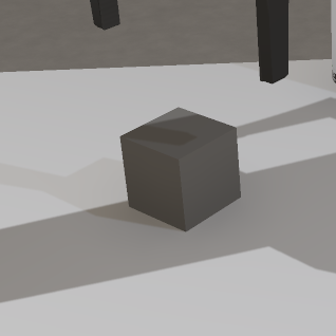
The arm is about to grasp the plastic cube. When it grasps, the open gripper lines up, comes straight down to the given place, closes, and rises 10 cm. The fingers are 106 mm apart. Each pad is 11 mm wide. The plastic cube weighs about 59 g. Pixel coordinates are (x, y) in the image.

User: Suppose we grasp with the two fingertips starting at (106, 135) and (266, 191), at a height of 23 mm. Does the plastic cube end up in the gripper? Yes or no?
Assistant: Yes
